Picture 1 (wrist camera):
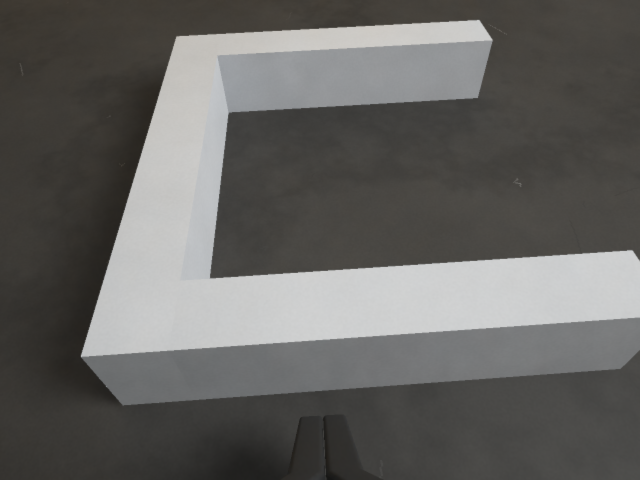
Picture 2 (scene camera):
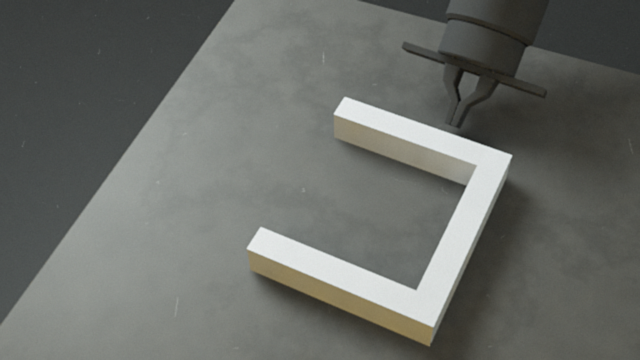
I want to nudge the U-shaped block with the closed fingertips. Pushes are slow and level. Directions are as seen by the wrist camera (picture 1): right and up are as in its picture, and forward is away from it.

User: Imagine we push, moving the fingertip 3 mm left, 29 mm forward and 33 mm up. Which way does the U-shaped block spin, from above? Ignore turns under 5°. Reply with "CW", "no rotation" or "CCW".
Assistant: no rotation
